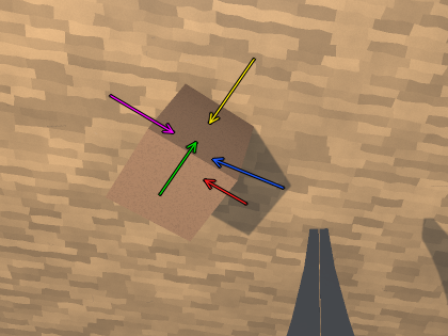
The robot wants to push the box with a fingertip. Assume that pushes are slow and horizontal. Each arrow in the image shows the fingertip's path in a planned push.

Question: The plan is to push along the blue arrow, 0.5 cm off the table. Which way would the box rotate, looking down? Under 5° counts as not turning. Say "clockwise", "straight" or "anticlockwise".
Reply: clockwise
